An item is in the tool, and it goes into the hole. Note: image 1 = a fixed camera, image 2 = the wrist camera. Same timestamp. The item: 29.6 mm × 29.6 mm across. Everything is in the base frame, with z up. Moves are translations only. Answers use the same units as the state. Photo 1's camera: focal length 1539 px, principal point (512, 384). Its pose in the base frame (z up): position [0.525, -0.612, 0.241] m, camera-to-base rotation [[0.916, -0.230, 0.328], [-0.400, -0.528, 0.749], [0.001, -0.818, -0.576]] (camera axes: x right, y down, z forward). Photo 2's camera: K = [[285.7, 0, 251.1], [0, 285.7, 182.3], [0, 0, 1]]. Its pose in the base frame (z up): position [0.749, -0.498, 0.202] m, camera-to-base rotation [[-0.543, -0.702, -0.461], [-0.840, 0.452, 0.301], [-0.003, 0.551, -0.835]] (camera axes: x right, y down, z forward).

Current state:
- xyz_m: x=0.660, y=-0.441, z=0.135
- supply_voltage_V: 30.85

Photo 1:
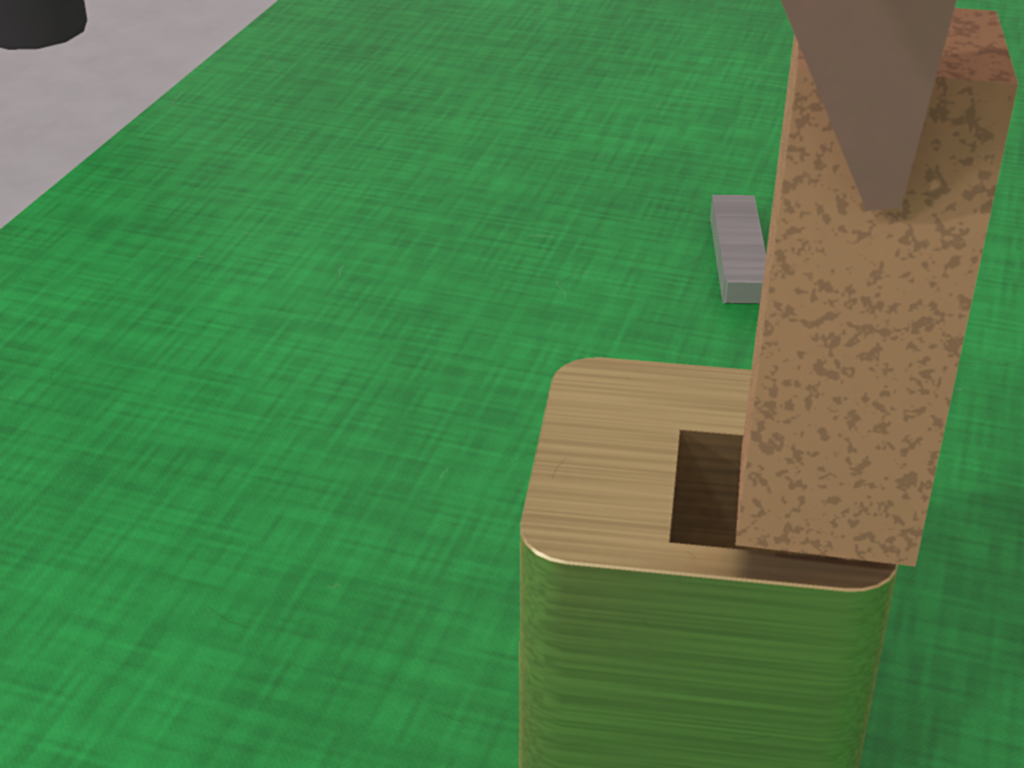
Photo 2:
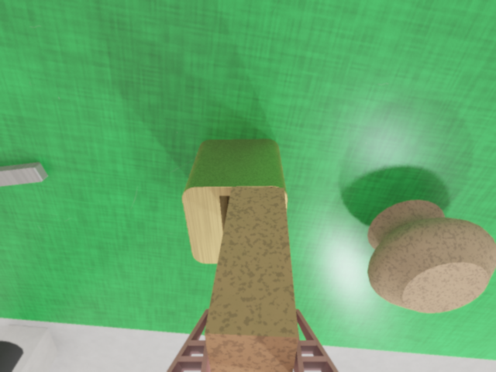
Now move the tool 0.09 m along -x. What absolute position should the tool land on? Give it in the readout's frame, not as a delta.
x=0.570, y=-0.441, z=0.135
